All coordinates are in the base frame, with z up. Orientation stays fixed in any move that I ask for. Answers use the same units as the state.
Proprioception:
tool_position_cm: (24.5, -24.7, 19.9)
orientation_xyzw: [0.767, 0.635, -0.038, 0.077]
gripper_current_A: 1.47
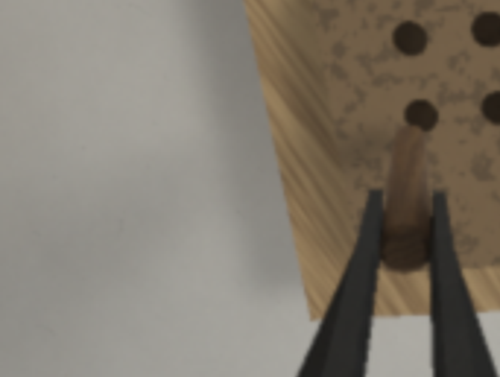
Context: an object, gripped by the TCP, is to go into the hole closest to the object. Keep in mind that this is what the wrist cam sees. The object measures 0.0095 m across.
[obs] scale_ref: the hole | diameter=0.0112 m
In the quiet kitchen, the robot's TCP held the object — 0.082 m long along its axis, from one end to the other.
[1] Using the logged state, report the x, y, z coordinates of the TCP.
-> (24.5, -24.7, 19.9)
